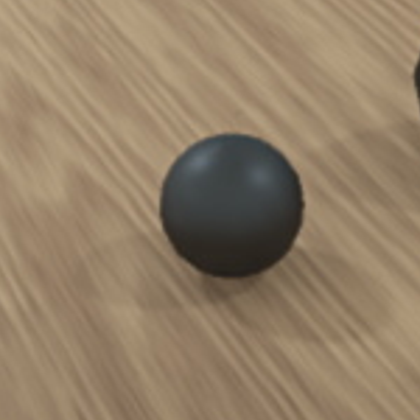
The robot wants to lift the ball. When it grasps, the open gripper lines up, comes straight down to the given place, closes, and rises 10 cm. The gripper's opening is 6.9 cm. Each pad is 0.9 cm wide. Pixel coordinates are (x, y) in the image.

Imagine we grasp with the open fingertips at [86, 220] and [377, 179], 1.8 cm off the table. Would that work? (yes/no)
yes
